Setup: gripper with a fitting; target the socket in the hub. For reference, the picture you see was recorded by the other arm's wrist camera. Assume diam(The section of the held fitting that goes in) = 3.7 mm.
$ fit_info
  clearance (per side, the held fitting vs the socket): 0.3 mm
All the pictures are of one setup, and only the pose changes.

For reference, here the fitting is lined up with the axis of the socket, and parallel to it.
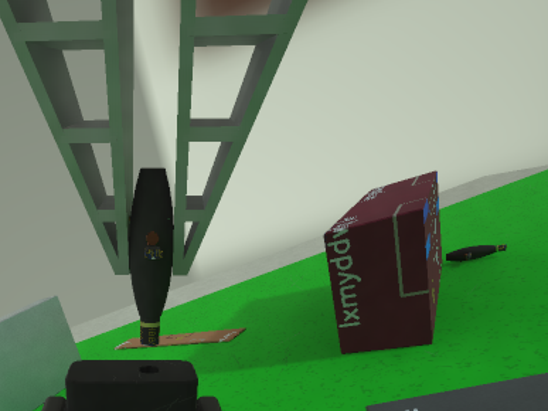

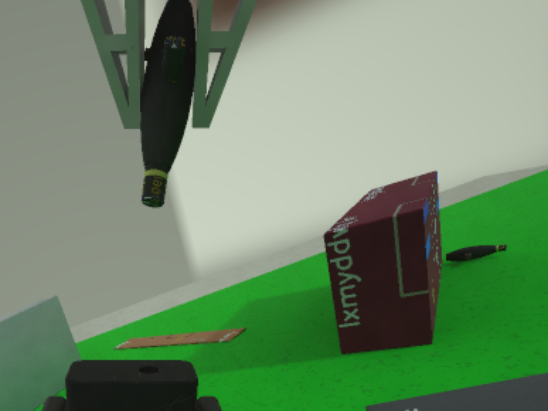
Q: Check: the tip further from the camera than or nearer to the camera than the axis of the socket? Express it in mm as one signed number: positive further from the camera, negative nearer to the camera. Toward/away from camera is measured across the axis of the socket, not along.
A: -5.6

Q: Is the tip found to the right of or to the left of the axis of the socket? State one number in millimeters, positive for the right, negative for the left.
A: 0.0

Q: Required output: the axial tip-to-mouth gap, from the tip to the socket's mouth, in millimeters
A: 30.2

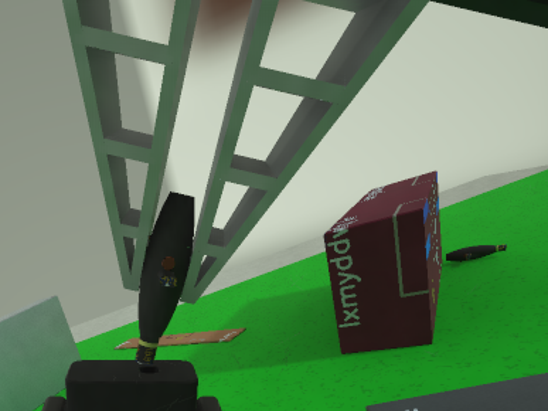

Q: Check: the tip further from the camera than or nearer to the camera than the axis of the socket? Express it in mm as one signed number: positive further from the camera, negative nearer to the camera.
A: -1.4

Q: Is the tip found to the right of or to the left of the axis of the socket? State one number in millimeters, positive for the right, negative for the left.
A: -1.1

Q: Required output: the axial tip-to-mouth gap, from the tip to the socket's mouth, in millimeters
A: 2.0

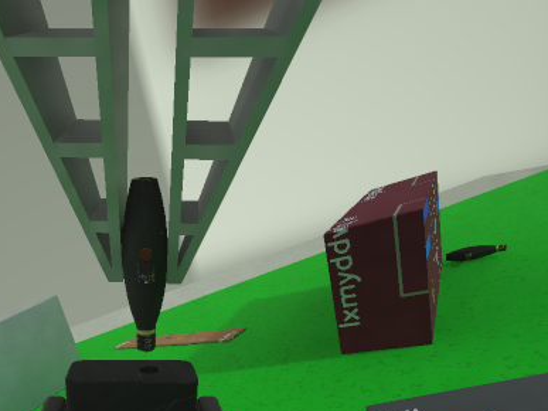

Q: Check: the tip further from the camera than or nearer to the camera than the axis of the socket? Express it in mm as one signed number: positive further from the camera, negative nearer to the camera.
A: 1.4

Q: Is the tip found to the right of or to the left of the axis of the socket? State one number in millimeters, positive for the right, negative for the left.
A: -0.7

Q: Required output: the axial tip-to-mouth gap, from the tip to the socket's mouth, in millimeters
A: 4.1

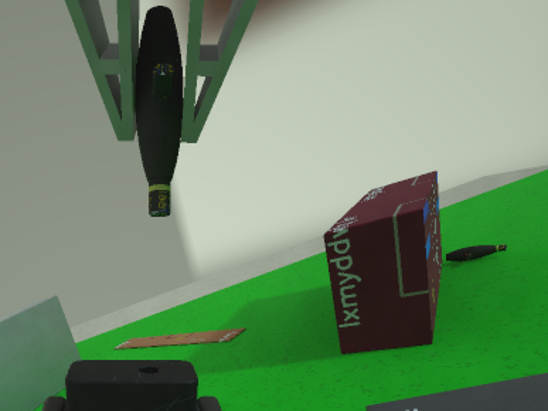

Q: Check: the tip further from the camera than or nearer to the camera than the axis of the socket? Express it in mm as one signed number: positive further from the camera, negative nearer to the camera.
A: 0.2

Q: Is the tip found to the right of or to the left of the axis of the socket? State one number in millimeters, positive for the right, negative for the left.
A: 1.3

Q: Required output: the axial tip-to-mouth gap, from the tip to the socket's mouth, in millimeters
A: 28.4

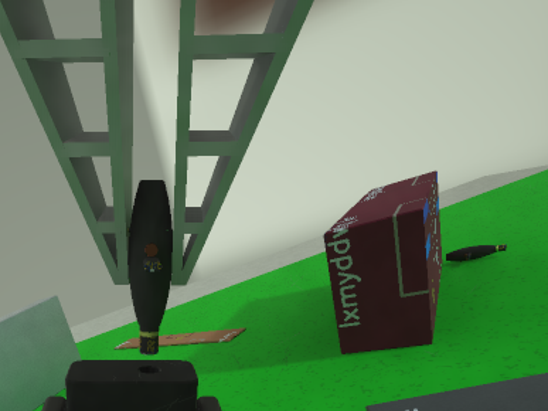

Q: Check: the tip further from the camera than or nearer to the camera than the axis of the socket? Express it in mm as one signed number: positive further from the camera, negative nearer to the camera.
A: 0.0

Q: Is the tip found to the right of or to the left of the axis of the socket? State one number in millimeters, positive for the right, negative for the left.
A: -0.2

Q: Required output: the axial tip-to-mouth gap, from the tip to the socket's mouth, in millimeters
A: 3.5

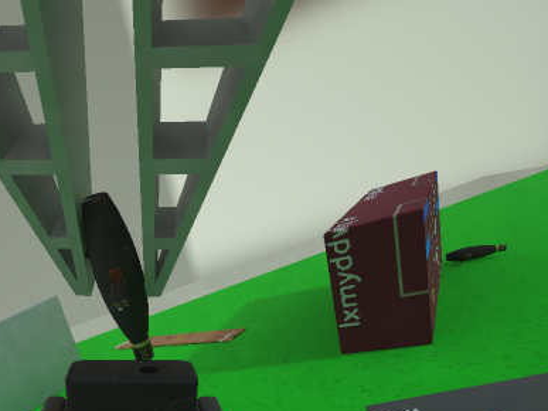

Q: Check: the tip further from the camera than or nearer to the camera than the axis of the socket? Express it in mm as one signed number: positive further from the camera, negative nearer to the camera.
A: -2.2

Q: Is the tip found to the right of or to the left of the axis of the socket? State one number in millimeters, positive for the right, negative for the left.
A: -0.9

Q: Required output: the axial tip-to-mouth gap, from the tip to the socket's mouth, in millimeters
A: 3.3

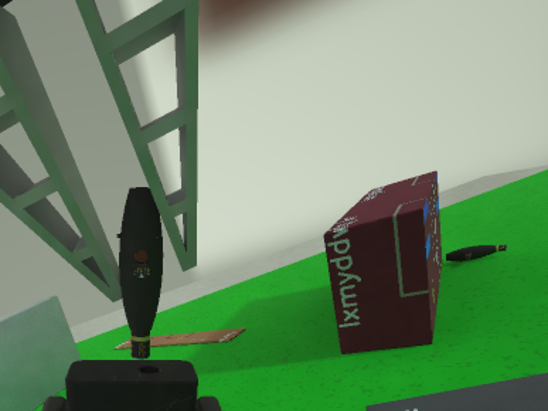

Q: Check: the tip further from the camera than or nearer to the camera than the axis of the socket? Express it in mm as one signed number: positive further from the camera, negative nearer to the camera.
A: 0.7

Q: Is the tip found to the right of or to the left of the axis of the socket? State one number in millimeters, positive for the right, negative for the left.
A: -1.8

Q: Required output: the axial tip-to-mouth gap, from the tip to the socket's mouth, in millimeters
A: 2.5
